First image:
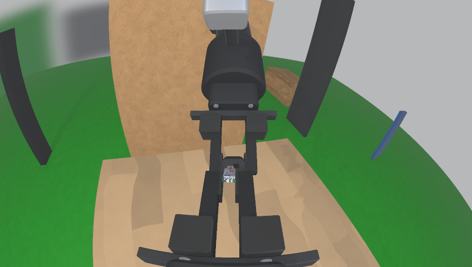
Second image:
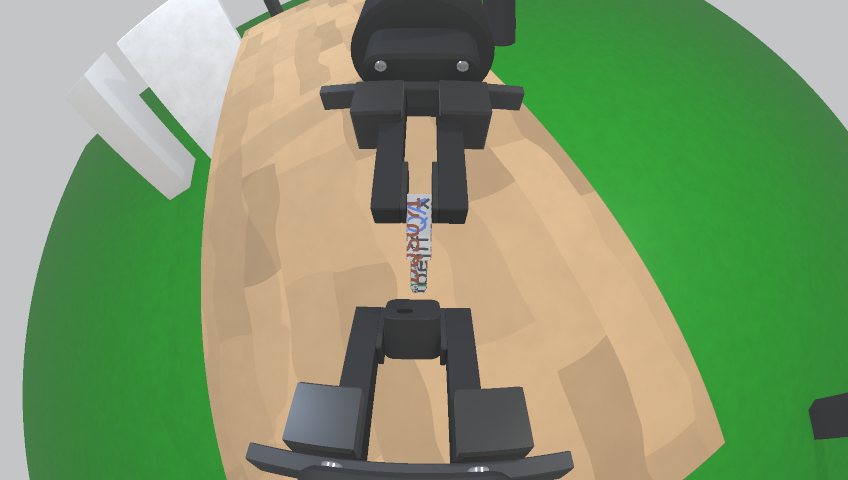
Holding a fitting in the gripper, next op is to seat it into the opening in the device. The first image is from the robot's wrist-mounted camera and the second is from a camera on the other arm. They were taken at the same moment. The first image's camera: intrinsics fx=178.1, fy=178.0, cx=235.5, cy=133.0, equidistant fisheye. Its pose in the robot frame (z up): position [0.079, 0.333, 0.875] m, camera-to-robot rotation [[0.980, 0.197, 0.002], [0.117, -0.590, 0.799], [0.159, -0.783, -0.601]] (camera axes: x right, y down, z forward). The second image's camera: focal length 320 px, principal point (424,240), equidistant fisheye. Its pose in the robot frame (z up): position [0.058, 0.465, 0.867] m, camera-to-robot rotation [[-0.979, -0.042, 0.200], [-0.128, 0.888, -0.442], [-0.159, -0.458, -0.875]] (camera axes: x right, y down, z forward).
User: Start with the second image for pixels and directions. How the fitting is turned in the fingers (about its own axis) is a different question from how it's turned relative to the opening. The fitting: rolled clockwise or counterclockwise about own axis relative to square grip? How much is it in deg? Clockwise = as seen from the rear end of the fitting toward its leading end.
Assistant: Hard to tell from this view: somewhere between 26° clockwise and 3° counterclockwise. A closer look or another angle would help.

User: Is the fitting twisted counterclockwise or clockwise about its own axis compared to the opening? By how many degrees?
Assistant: Can't tell exactly from this view: probably between 8° clockwise and 21° counterclockwise. I'd look again from closer, or from another side.

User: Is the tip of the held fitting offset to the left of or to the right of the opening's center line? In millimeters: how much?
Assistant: Right, 4.8 mm

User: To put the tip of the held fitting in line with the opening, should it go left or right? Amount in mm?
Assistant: Left, 4.8 mm

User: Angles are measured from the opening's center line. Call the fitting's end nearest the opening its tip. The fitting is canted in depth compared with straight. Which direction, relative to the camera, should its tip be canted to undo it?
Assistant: Away from the camera

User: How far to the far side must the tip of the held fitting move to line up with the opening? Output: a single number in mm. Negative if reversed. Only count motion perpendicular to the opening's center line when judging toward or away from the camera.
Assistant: 0.3

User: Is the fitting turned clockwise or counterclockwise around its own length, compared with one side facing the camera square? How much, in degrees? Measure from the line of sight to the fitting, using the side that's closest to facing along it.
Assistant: Can't tell exactly from this view: somewhere between 17° clockwise and 12° counterclockwise. I'd look again from closer, or from another side.
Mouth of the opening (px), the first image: (236,165)
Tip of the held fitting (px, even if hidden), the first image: (230,167)
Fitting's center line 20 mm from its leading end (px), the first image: (229,173)
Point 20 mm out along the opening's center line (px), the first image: (236,170)
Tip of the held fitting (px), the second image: (418,292)
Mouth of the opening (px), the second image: (404,311)
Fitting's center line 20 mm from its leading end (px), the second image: (419,234)
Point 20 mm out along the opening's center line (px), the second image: (404,256)
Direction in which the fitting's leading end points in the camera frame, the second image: [-0.01, 0.99, 0.12]
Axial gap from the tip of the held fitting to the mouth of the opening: 7.3 mm
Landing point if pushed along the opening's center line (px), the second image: (418,311)
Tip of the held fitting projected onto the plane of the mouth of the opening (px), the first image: (230,165)
